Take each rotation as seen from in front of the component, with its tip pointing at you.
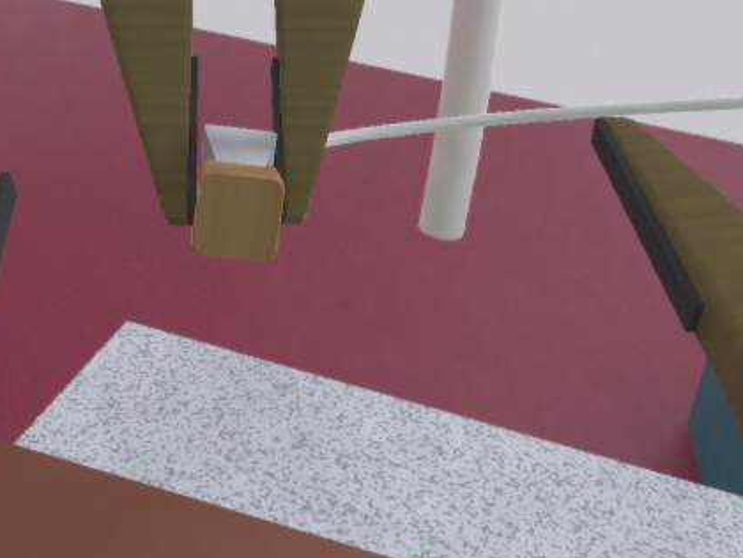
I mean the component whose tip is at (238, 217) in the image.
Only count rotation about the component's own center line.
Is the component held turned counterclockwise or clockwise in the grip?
Clockwise
